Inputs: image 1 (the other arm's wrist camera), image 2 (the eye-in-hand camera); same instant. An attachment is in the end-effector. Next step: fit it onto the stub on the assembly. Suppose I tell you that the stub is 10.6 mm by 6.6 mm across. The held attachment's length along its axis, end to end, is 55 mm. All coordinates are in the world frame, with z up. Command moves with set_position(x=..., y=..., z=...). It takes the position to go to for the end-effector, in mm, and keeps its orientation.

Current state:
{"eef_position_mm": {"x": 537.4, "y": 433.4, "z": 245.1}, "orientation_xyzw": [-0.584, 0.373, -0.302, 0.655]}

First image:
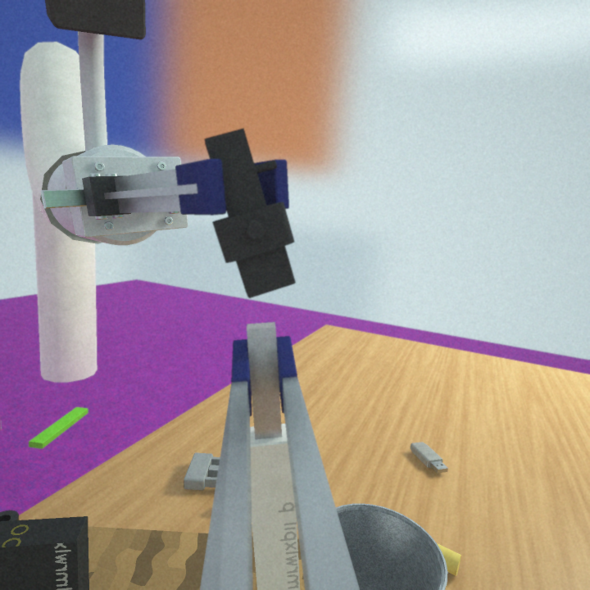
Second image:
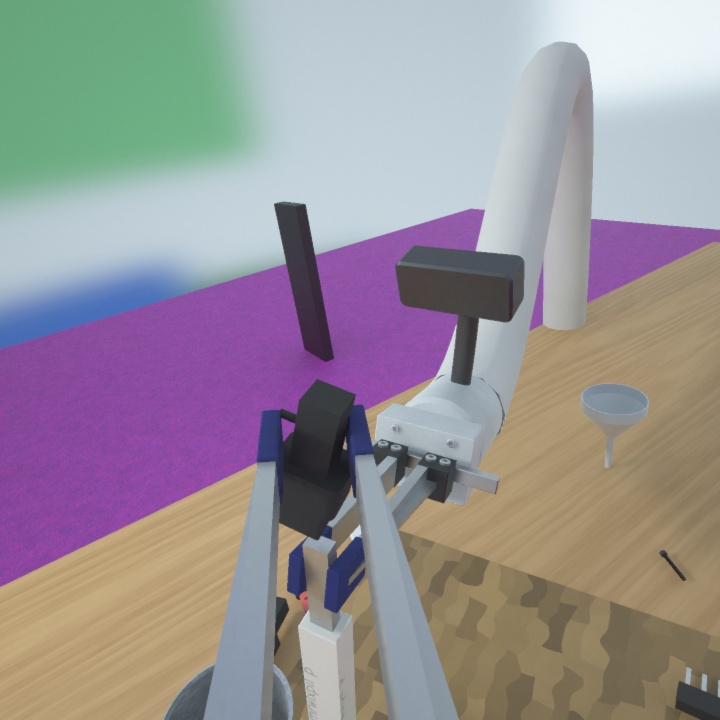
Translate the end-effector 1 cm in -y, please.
set_position(x=537.4, y=423.4, z=245.1)
